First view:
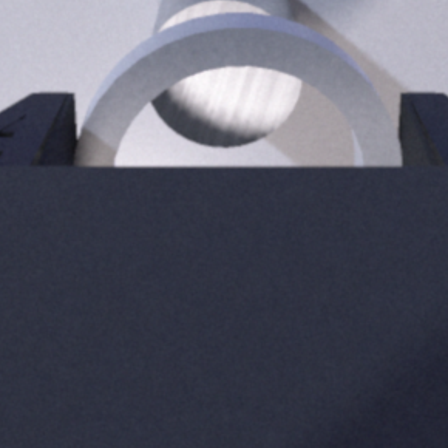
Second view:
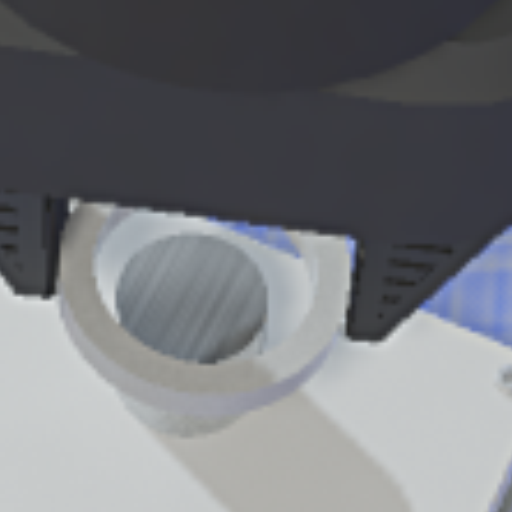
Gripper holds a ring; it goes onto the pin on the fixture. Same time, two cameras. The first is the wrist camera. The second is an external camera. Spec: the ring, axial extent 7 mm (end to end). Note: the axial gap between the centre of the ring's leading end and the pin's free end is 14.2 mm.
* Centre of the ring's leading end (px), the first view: [235, 163]
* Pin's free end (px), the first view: [223, 76]
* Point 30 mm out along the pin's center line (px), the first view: [219, 175]
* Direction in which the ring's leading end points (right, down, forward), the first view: [-0.06, -0.35, 0.93]
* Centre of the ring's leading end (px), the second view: [202, 289]
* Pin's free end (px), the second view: [192, 299]
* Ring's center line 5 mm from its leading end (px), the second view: [205, 271]
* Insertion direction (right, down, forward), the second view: [-0.18, 0.48, 0.86]
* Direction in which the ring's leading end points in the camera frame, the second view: [-0.24, 0.49, 0.84]
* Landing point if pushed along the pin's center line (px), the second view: [198, 339]
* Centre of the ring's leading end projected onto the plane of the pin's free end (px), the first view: [236, 118]
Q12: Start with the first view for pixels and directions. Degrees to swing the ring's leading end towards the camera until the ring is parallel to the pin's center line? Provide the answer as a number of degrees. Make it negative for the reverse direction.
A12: 1
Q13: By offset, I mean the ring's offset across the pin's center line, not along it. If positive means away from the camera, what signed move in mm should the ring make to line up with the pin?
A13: -6 mm
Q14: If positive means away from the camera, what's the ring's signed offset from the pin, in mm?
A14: +6 mm
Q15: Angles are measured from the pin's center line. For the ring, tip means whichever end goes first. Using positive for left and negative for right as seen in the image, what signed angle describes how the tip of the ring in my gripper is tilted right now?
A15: 4°
